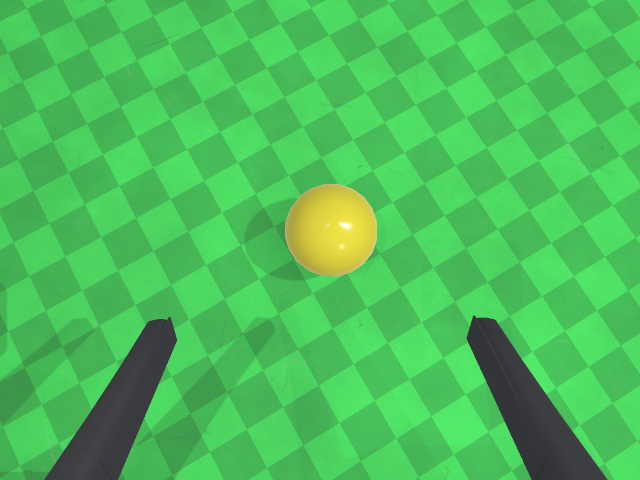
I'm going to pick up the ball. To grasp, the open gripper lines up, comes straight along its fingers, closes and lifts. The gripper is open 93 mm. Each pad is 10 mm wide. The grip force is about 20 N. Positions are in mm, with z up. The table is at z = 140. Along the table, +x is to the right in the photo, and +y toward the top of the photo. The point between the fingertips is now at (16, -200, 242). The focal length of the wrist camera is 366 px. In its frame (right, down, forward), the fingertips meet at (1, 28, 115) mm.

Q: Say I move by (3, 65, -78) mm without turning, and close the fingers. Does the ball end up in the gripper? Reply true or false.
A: true

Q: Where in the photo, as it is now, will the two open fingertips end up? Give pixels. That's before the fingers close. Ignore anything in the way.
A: (241, 194) and (409, 194)

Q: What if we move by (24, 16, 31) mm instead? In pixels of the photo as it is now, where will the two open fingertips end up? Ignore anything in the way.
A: (229, 270) and (620, 268)

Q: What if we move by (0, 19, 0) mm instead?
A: (177, 267) and (466, 266)
